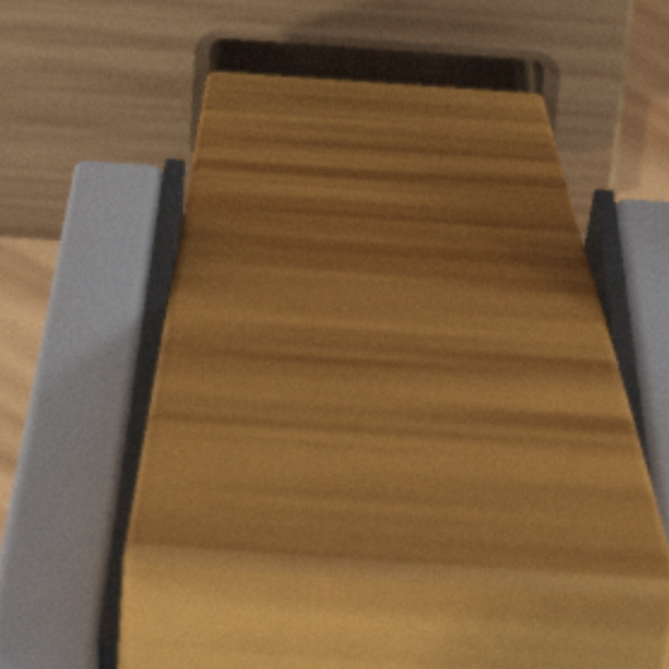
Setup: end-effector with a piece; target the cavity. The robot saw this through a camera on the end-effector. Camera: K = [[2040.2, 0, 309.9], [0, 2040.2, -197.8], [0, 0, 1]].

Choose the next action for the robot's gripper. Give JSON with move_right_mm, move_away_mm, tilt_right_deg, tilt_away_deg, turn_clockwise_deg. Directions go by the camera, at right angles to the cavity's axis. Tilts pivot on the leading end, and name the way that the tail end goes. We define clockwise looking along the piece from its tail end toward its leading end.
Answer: {"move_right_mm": 0.3, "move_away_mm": -0.2, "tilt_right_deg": 0, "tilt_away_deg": 0, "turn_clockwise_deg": 0}
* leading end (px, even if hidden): [371, 133]
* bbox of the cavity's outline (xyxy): [202, 41, 547, 178]
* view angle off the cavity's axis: 21°
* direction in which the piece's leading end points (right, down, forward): [0.01, -0.22, 0.98]
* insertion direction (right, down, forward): [0.01, -0.22, 0.98]
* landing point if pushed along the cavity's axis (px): [370, 112]
